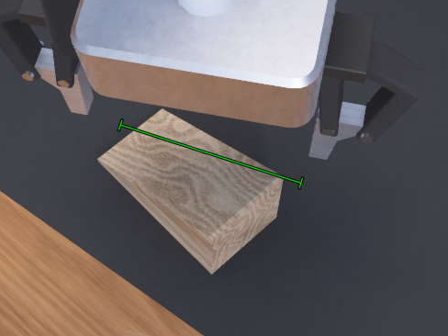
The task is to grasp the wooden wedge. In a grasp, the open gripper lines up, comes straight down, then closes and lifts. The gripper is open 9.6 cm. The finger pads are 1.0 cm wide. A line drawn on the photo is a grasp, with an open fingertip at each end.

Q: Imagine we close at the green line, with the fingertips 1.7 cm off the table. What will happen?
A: It slips out of the fingers as they lift.
